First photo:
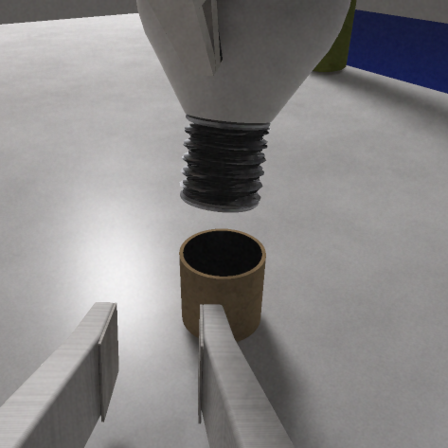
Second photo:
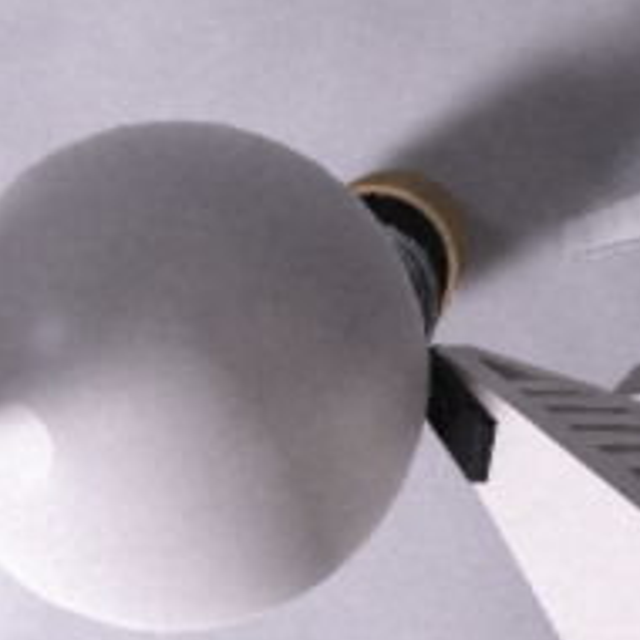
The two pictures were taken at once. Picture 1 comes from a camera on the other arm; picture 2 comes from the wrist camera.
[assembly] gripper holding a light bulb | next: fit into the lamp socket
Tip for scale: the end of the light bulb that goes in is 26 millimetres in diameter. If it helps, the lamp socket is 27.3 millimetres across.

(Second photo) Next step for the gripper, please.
Swing the light bulb's rear end 13.0° to the right, pivoting on its leading end. Shift the light bulb 2.3 mm to the left and 0.7 mm toward the top of the picture. Then slide it straight in.
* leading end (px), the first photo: (219, 200)
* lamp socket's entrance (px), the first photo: (222, 251)
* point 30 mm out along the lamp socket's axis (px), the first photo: (224, 172)
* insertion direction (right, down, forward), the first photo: [0.01, 0.83, 0.55]
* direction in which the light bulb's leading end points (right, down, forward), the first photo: [-0.09, 0.92, 0.37]
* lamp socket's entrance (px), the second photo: (367, 273)
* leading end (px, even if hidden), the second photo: (362, 301)
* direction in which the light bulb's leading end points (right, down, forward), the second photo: [0.56, -0.30, 0.77]
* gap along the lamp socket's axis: 21.3 mm
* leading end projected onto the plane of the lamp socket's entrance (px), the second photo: (380, 278)
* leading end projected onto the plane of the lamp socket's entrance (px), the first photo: (218, 255)
